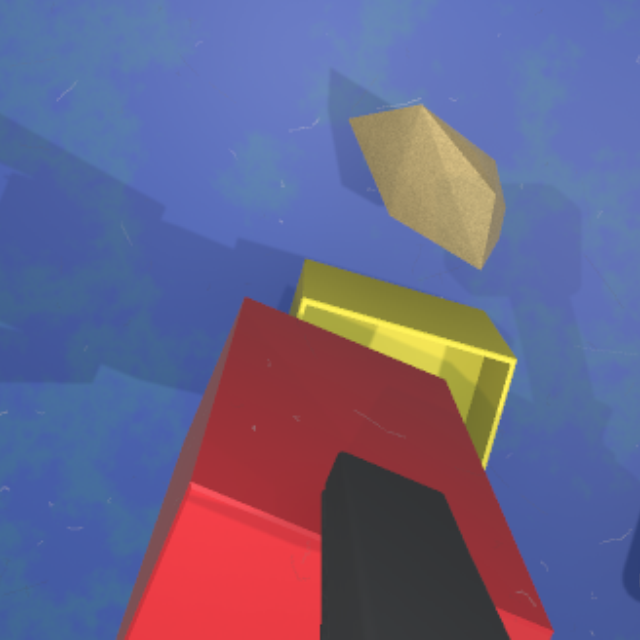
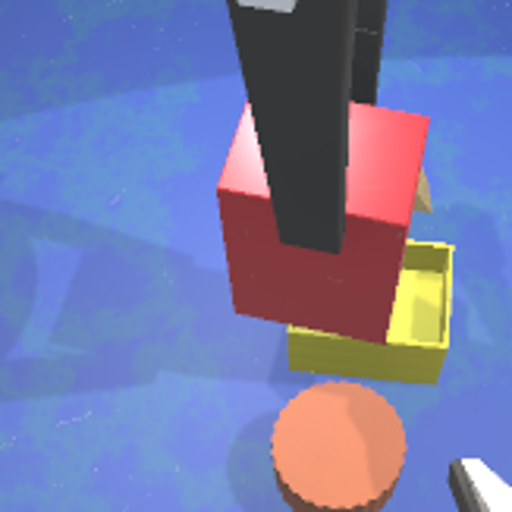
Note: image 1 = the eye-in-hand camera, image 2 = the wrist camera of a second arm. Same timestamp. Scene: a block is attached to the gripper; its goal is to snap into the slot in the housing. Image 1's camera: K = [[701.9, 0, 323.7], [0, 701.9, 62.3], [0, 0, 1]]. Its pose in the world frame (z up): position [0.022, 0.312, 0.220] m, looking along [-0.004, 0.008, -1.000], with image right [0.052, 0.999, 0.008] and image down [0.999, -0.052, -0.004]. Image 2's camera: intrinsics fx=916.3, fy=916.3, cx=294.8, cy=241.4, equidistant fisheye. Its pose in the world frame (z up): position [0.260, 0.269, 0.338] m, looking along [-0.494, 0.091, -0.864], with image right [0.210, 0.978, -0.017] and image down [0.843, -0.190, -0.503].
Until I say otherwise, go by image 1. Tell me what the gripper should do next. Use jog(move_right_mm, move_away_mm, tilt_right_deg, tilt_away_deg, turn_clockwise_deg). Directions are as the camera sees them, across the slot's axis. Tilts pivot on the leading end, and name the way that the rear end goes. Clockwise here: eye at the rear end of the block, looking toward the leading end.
jog(18.4, 4.2, -1, 0, -6)
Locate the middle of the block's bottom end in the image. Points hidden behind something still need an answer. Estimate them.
[314, 410]
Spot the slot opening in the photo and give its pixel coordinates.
[386, 408]
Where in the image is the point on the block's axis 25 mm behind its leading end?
[315, 466]
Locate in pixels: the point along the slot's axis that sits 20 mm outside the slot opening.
[395, 451]
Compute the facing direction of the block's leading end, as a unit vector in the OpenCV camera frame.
[-0.02, 0.01, 1.00]
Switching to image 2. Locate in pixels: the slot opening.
[372, 287]
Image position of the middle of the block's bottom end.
[321, 281]
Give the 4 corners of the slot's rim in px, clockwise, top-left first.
[304, 232], [449, 247], [444, 344], [291, 328]
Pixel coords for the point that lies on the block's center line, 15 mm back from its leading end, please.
[322, 261]
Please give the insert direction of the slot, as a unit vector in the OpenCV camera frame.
[0.02, 0.50, 0.86]
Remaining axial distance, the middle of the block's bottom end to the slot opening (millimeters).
5.6 mm
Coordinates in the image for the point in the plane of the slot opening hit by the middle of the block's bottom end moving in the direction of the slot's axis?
[321, 288]
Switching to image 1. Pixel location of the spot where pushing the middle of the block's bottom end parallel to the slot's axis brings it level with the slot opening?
[314, 399]
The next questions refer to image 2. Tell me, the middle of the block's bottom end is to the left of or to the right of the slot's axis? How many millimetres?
18.8 mm left
